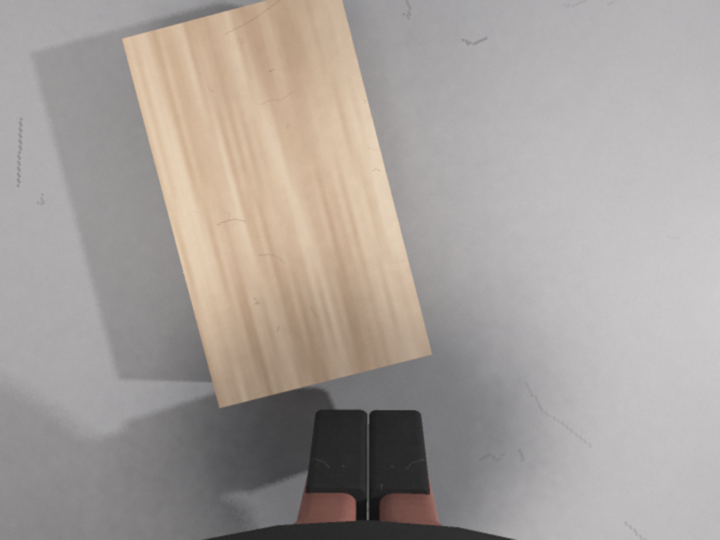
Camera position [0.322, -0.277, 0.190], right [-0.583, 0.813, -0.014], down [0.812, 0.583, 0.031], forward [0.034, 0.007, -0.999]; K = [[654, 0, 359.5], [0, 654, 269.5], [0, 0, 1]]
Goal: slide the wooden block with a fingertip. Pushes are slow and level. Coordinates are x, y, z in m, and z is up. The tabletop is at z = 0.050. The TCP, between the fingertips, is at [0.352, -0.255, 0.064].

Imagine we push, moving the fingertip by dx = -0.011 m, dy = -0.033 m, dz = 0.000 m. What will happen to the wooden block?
It slides, and turns clockwise by about 20° (seen from above).

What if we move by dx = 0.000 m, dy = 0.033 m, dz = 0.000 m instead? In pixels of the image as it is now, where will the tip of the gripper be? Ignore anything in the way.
[505, 539]

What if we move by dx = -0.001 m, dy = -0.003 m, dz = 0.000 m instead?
[358, 426]

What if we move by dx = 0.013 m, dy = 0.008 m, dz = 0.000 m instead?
[364, 518]
